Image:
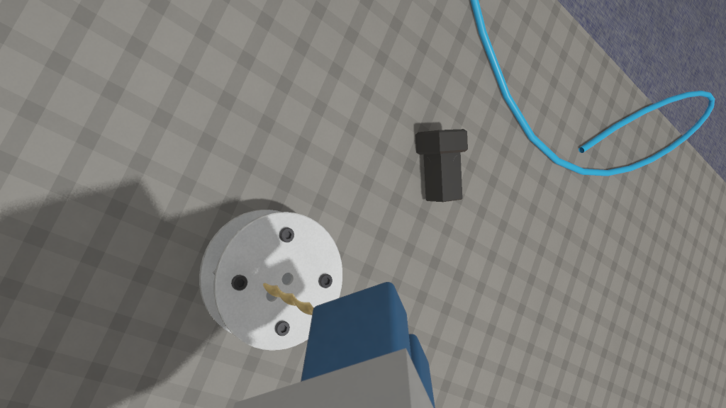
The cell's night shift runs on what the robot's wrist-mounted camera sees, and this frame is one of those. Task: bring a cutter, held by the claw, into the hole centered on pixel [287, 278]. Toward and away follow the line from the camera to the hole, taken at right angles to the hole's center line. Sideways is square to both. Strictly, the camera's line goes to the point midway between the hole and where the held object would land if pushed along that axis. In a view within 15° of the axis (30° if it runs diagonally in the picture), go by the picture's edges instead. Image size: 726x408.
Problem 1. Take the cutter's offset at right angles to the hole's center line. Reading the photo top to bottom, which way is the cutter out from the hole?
Toward the bottom
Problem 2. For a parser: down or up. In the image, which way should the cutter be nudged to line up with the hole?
up
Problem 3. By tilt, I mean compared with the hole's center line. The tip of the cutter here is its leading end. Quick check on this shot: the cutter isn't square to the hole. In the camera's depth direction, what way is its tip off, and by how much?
Toward the camera, 11°
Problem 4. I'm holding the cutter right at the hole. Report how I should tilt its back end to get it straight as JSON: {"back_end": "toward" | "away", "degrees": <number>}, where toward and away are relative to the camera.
{"back_end": "toward", "degrees": 11}
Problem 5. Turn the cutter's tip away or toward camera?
away
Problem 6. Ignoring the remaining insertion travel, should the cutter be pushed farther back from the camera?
Yes.
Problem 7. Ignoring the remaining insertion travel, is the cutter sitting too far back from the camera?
No.
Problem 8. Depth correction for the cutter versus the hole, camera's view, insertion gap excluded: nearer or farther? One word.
farther
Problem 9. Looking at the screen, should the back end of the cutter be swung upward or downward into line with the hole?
upward
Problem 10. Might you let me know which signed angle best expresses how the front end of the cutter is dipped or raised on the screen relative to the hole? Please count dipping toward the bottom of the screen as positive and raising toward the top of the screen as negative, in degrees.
-3°
